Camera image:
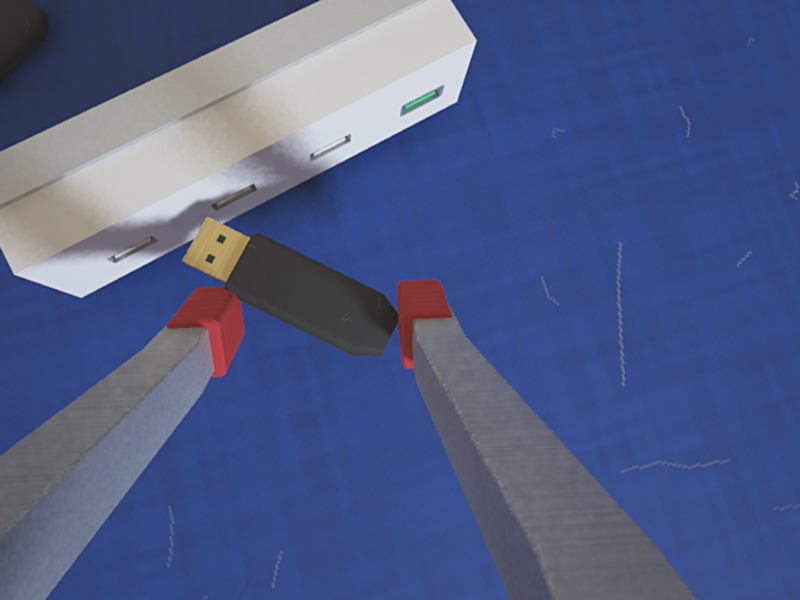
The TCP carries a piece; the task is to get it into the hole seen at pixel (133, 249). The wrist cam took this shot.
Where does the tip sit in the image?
(197, 240)
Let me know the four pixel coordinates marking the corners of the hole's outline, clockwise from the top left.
(106, 259), (151, 235), (158, 240), (114, 263)
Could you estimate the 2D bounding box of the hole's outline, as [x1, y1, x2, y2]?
[106, 235, 158, 263]
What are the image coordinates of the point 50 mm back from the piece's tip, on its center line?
(385, 333)
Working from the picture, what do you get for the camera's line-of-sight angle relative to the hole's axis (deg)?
67°
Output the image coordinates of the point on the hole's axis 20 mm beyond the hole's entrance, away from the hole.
(169, 317)
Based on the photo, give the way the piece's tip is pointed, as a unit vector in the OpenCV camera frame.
[-0.90, -0.44, 0.02]
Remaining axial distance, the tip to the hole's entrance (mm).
9.5 mm
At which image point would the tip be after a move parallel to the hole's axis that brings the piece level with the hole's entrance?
(178, 207)
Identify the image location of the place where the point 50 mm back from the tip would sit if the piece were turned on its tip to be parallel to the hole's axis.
(299, 425)
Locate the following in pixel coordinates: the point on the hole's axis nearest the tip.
(150, 281)
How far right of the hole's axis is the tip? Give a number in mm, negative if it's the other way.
14.2
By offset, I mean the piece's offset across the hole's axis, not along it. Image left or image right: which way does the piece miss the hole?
Image right
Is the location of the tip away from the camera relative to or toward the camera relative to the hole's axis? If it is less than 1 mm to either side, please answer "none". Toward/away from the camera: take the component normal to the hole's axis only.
toward
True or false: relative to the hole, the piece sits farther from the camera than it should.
False
